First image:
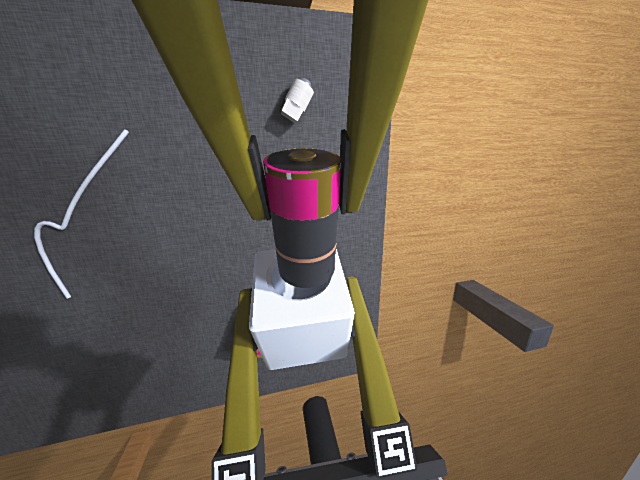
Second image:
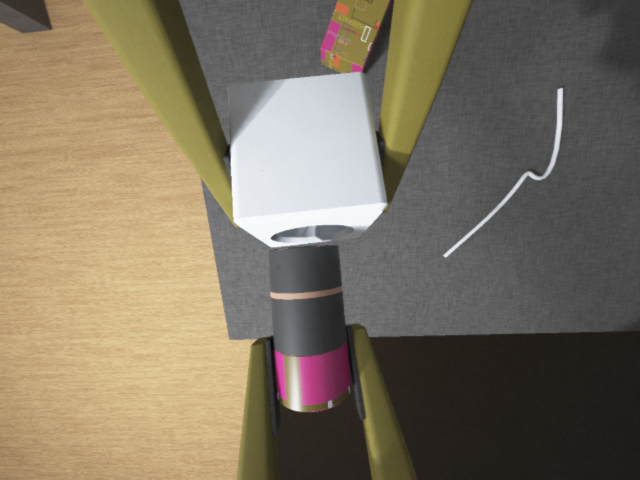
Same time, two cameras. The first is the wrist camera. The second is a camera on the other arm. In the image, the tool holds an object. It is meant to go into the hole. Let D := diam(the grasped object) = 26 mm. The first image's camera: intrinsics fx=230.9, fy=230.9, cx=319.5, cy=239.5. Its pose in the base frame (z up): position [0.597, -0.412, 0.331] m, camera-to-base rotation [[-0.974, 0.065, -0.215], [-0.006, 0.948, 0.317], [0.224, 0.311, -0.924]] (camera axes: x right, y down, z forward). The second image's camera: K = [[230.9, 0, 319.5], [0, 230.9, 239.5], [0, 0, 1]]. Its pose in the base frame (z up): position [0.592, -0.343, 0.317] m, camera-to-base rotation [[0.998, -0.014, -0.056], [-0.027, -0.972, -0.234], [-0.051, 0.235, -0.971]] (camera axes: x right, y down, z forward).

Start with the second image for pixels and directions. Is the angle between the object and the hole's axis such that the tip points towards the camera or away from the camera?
towards
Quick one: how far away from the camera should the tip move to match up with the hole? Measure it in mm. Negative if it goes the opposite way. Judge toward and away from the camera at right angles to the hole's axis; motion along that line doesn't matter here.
1.3
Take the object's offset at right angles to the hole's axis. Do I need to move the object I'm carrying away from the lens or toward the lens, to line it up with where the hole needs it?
I need to move it away from the lens.
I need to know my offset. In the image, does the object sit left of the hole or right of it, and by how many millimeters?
Left of it, 3.8 mm
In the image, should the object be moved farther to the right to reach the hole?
Yes
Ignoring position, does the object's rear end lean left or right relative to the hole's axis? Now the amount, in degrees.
1.4° left
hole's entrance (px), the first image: (299, 272)
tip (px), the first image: (306, 267)
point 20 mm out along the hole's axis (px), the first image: (295, 241)
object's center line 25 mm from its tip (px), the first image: (305, 221)
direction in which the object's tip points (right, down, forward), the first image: [0.00, 0.80, 0.60]
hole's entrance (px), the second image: (312, 235)
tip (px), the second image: (303, 248)
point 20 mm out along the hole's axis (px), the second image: (318, 288)
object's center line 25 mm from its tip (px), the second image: (308, 316)
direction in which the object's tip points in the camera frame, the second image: [-0.08, -0.99, 0.08]
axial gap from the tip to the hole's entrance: 4.7 mm
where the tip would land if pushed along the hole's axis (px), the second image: (302, 235)
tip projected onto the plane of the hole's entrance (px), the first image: (307, 273)
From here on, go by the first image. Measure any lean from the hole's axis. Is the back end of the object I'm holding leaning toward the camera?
No.
